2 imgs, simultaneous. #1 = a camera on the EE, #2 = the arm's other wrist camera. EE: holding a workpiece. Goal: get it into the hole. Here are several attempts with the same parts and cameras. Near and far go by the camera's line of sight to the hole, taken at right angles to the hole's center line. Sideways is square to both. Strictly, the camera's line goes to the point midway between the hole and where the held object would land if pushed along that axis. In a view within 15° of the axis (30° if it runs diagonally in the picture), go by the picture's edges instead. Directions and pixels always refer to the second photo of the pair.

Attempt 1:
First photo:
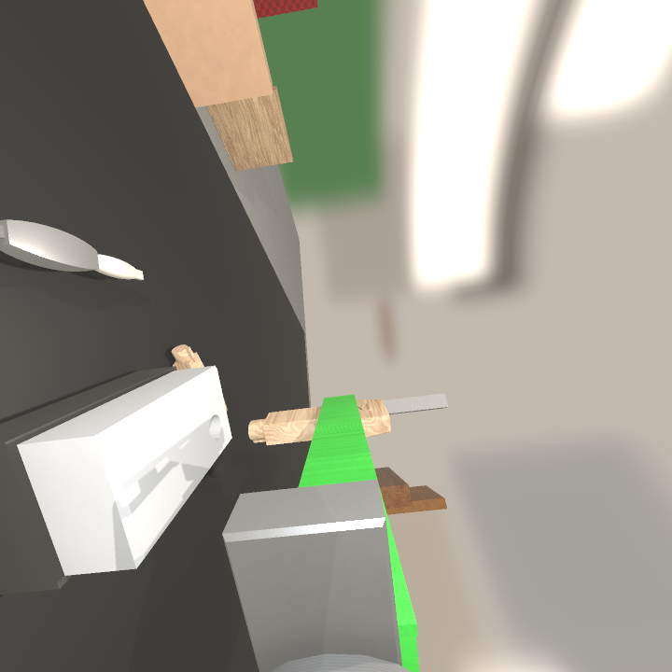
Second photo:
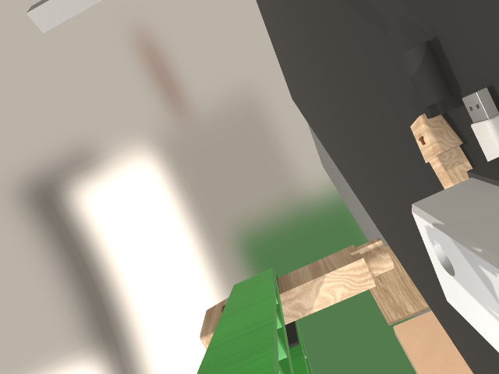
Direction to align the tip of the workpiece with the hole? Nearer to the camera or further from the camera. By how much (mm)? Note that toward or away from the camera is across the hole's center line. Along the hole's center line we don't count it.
1 mm nearer
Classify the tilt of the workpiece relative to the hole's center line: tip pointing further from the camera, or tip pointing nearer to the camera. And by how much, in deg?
0 degrees
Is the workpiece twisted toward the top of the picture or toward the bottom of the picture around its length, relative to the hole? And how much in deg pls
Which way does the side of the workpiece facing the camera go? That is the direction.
2 degrees up

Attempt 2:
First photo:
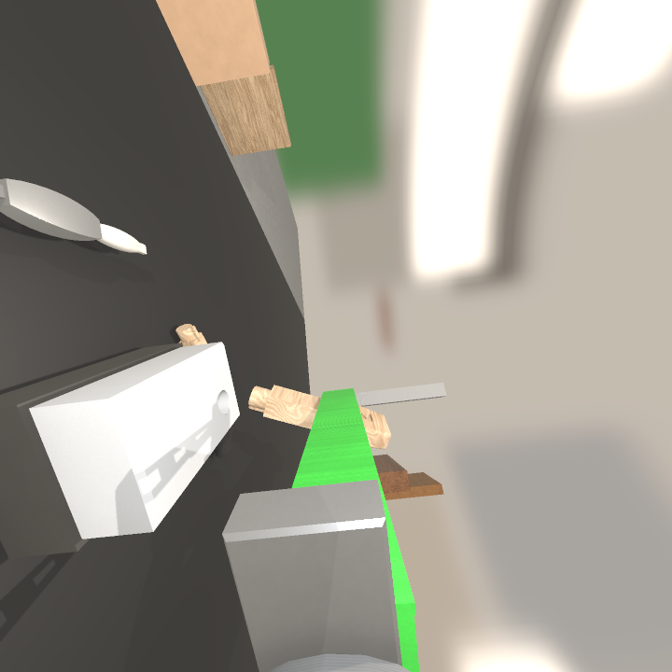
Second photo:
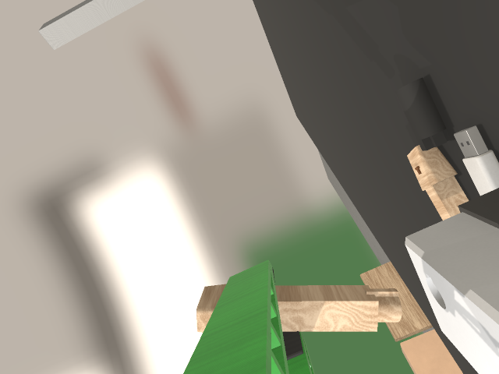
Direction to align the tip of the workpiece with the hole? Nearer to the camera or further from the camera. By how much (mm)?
2 mm nearer
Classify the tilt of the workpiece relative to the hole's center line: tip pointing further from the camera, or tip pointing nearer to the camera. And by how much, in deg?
14 degrees further
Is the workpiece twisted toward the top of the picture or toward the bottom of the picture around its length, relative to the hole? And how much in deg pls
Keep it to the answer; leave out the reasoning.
2 degrees up

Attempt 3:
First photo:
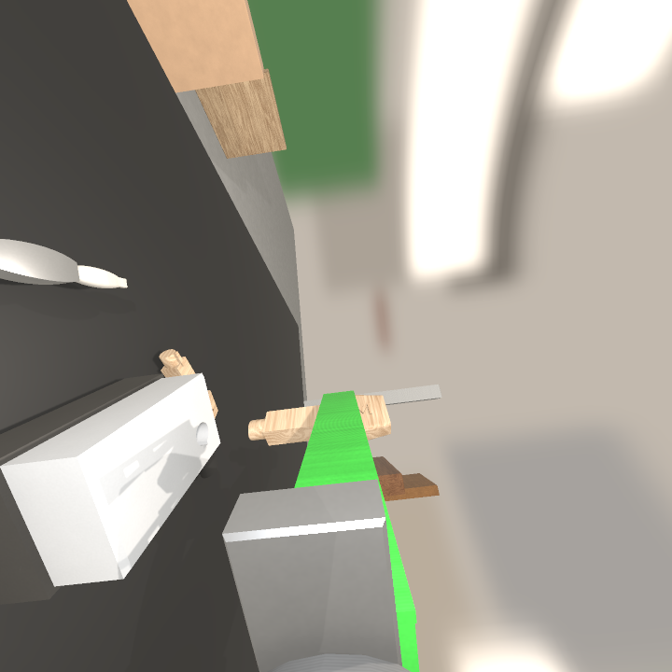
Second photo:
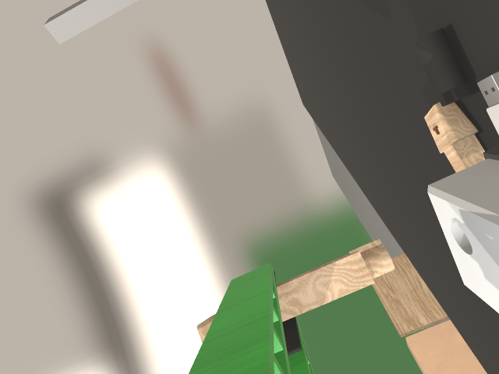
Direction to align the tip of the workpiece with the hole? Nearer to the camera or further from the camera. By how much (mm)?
1 mm nearer
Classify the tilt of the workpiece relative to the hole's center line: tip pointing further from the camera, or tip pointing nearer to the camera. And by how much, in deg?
0 degrees
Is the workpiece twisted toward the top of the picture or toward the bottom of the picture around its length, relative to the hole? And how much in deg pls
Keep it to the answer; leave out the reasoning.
22 degrees up
